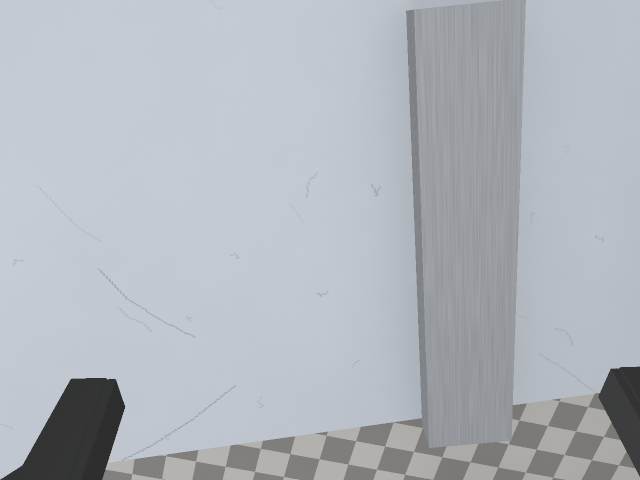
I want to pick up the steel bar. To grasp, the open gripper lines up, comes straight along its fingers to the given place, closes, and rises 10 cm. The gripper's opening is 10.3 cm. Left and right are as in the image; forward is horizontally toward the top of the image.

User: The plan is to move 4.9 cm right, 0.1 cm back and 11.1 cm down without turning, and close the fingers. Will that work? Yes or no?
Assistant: Yes

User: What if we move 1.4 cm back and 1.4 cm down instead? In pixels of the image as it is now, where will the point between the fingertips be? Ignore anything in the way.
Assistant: [356, 399]

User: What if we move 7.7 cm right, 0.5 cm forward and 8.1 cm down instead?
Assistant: [564, 233]

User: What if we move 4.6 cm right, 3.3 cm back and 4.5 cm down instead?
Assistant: [495, 385]

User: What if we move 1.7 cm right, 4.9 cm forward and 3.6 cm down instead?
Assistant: [424, 129]

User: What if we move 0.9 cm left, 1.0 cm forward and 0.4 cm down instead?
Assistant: [320, 335]

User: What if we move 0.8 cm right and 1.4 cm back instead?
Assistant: [396, 441]

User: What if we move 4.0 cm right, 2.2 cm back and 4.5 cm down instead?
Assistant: [478, 355]
